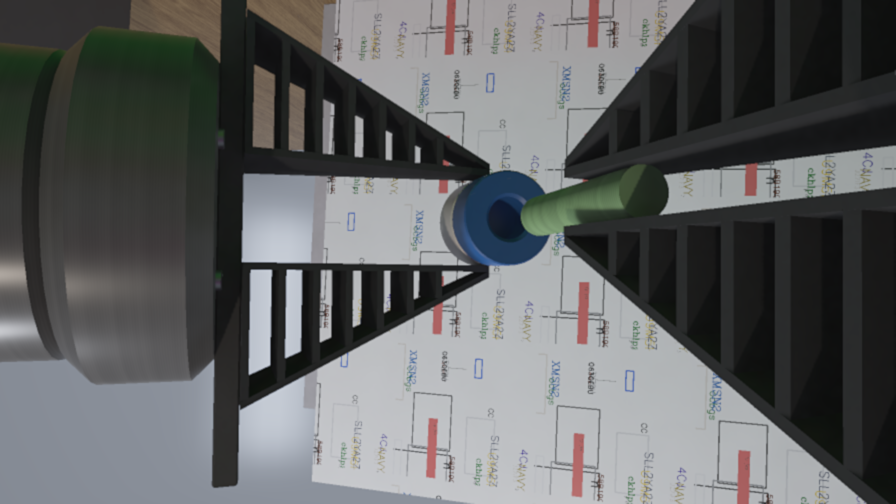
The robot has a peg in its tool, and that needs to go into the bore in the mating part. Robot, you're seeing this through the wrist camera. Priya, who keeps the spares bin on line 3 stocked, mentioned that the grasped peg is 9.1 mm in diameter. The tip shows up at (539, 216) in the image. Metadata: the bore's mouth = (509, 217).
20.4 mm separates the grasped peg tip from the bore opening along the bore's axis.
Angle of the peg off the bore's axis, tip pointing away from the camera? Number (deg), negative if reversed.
+4
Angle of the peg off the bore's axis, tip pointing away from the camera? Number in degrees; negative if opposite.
+4
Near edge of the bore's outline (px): (490, 221)
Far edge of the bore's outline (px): (529, 213)
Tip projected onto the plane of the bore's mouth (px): (505, 222)
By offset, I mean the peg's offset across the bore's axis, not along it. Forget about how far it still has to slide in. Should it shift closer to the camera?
No
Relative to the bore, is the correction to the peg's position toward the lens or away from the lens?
Away from the lens
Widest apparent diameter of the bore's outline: 43 px
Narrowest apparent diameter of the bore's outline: 39 px
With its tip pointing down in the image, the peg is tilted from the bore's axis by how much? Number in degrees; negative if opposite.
+1
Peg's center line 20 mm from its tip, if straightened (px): (582, 207)
